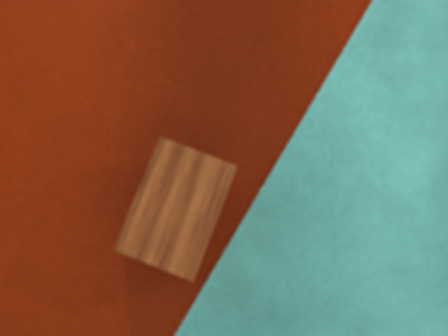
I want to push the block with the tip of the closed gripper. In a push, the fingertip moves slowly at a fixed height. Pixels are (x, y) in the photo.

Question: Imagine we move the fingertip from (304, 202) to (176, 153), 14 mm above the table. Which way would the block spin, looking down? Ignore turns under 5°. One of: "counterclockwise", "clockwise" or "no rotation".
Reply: counterclockwise
